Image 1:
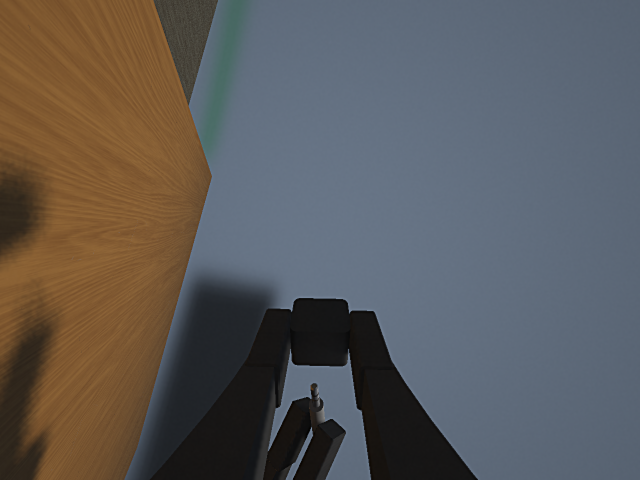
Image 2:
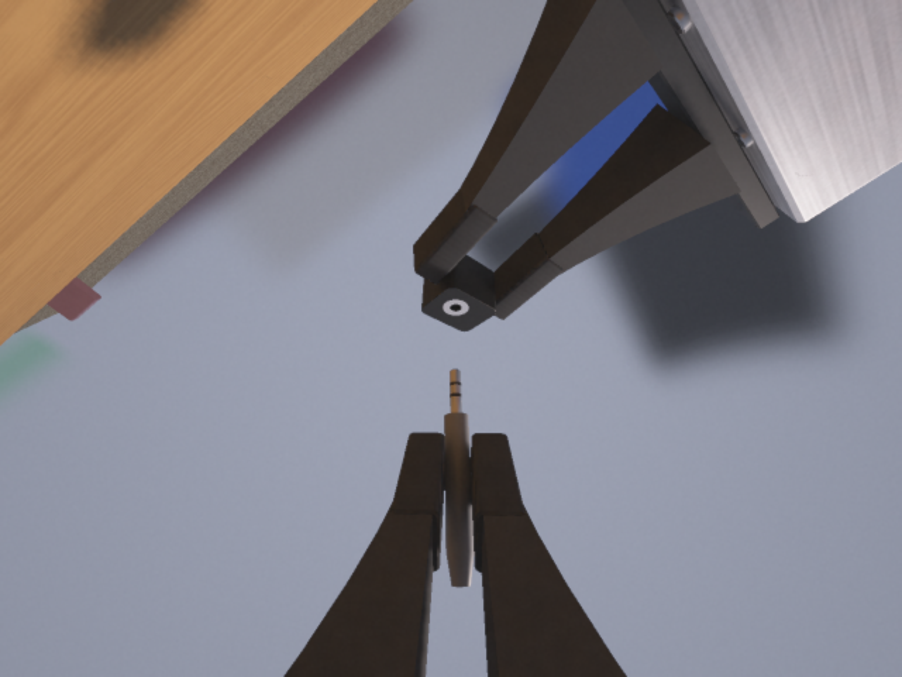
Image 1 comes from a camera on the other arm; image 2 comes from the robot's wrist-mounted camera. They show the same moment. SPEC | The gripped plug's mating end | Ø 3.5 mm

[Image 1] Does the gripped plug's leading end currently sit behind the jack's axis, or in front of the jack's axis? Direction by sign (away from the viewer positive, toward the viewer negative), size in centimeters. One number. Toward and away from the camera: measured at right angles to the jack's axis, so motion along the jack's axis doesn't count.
0.02

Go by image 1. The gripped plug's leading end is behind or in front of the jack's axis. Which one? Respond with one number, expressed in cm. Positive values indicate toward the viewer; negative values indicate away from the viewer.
-0.02
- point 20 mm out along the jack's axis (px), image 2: (455, 360)
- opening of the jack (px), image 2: (455, 307)
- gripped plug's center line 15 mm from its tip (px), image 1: (316, 405)
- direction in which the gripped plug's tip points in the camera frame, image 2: [-0.02, -0.88, 0.47]
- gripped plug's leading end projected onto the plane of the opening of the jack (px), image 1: (314, 348)
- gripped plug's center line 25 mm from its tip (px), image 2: (457, 456)
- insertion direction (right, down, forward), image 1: [0.02, -0.89, -0.45]
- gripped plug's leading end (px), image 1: (314, 386)
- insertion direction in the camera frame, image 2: [0.02, -0.85, 0.53]
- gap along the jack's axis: 2.34 cm
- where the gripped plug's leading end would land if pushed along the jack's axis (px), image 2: (455, 308)

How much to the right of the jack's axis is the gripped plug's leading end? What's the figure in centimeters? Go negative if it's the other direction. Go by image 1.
0.01
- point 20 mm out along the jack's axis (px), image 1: (313, 381)
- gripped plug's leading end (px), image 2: (455, 370)
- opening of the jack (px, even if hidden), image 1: (314, 348)

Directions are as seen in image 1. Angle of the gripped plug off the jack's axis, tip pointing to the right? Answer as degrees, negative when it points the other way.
-4.2

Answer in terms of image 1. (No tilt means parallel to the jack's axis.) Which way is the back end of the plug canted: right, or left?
It's canted right.

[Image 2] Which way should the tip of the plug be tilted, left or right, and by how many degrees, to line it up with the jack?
Right, 2.1 degrees

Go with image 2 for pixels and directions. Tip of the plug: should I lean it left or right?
Right.
